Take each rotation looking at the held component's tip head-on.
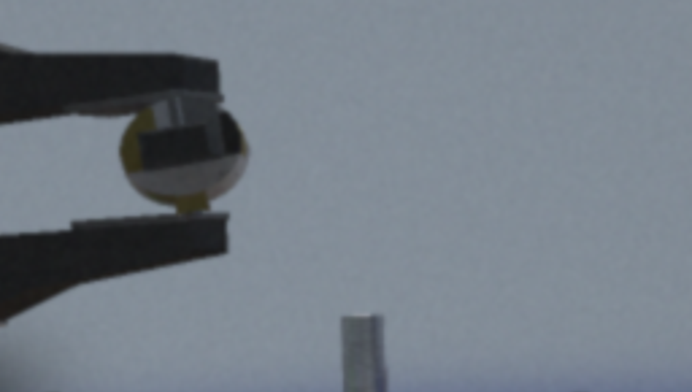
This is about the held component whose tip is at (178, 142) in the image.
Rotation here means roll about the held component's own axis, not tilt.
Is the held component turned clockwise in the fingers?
No
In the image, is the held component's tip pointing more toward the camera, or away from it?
Toward
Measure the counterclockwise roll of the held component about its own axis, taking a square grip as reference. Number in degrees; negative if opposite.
7
